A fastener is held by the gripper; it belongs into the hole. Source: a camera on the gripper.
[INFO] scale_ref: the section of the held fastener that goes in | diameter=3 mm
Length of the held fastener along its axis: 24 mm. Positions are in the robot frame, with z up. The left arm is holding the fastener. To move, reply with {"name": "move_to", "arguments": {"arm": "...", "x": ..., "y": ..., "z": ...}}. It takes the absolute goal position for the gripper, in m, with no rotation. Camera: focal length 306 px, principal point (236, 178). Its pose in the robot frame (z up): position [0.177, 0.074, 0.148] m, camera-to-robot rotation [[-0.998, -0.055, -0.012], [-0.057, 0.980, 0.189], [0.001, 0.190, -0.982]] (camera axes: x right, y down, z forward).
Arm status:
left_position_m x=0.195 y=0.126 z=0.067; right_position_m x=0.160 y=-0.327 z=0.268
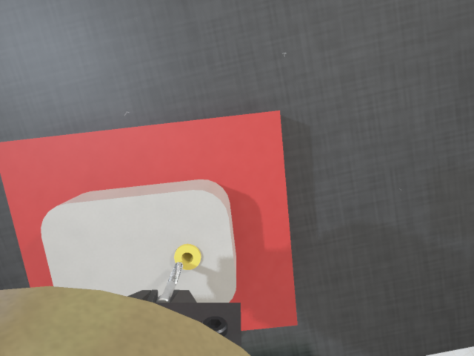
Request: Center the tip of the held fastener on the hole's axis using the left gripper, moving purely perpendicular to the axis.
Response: {"name": "move_to", "arguments": {"arm": "left", "x": 0.192, "y": 0.124, "z": 0.067}}
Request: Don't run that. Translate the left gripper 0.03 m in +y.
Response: {"name": "move_to", "arguments": {"arm": "left", "x": 0.195, "y": 0.156, "z": 0.067}}
